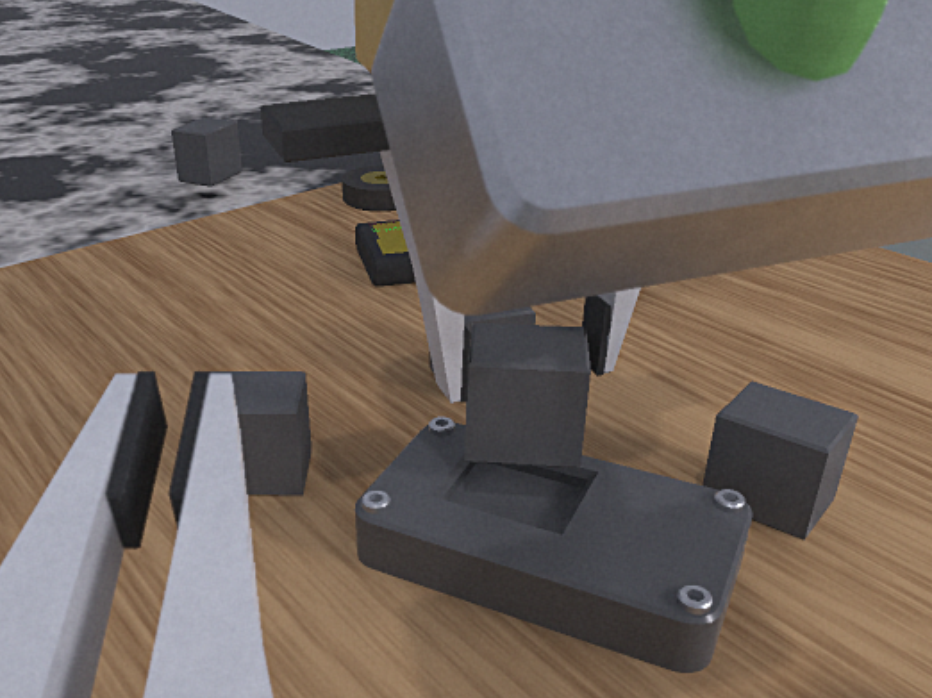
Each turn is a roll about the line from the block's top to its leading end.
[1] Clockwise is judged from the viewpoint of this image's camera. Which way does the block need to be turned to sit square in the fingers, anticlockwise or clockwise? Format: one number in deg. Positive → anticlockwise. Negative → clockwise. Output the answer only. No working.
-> +26
